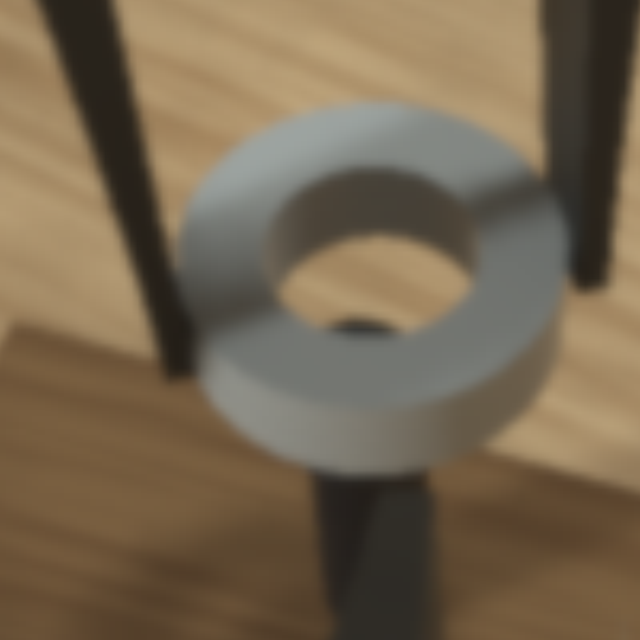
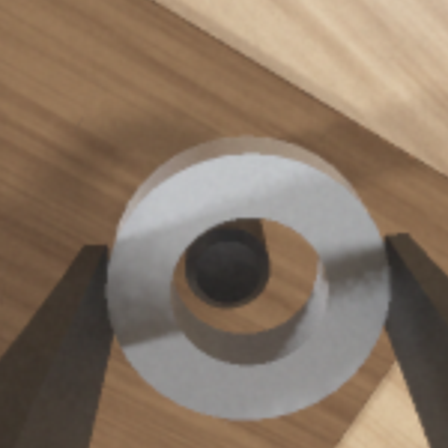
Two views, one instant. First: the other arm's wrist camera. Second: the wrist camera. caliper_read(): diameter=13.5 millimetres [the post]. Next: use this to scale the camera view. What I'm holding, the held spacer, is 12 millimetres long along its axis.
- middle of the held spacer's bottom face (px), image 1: [377, 319]
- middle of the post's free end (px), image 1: [359, 358]
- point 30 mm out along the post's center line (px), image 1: [343, 169]
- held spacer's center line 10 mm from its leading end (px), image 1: [373, 259]
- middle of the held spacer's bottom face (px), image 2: [245, 265]
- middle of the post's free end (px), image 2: [228, 272]
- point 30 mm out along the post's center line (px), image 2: [236, 353]
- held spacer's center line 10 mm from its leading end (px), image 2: [248, 289]
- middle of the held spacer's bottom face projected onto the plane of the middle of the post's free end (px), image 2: [244, 259]
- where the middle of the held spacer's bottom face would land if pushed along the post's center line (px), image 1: [378, 337]
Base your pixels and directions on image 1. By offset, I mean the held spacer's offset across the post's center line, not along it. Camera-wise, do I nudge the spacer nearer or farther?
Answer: nearer
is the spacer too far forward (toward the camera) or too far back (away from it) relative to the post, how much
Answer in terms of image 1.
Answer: too far back, 2.5 mm
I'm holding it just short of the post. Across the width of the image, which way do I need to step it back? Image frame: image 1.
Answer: To the left.
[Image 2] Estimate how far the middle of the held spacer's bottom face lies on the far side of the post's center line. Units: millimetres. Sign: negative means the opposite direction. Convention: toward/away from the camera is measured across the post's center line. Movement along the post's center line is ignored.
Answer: -1.9
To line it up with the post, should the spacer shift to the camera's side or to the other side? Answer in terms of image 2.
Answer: the other side
